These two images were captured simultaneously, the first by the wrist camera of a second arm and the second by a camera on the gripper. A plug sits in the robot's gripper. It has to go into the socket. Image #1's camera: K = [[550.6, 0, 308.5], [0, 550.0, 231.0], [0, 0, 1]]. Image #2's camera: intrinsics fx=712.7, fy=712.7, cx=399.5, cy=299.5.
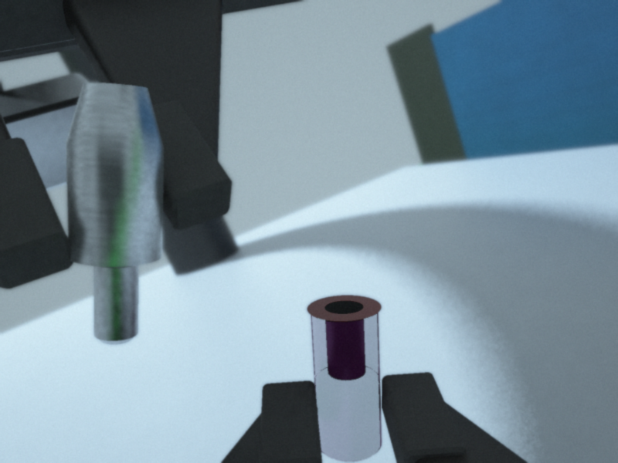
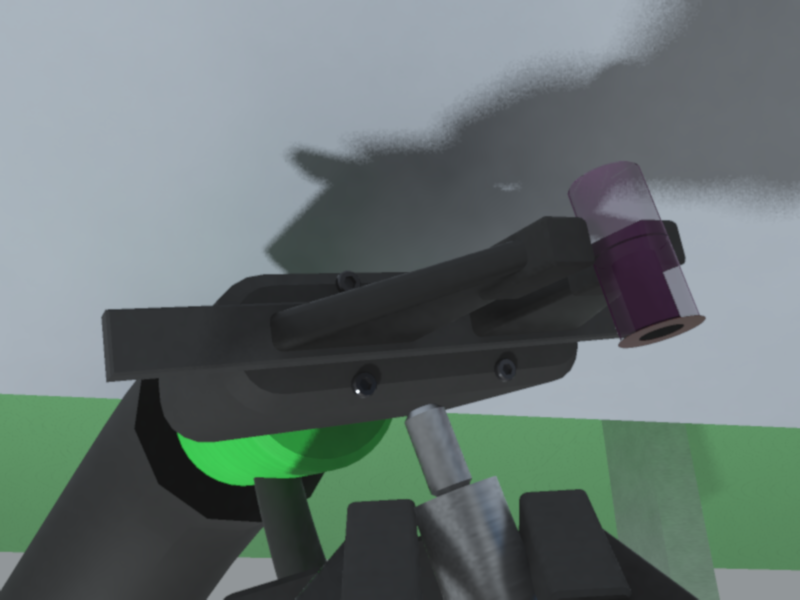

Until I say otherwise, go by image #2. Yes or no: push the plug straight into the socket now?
No. Swing the plug's back end 6.3° left and 2.7° towards the camera, pivoting on its tip. Move the plug 32.6 mm right and 10.3 mm away from the camera. Then guide it straight in.
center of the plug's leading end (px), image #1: (116, 339)
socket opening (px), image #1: (344, 307)
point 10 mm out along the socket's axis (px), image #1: (341, 245)
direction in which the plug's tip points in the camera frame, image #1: [-0.06, 0.98, 0.17]
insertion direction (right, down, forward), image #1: [0.05, 0.98, 0.21]
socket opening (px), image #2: (661, 332)
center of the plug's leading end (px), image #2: (422, 409)
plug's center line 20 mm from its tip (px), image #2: (481, 566)
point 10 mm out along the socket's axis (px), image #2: (688, 403)
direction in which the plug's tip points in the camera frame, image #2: [-0.35, -0.89, 0.31]
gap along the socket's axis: 3.0 mm
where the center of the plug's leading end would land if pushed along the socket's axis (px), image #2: (416, 387)
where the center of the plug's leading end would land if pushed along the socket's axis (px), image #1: (119, 360)
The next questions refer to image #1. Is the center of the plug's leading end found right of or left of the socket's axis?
left
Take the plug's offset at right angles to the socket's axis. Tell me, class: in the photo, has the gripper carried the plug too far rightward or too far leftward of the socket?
It has carried it too far leftward.
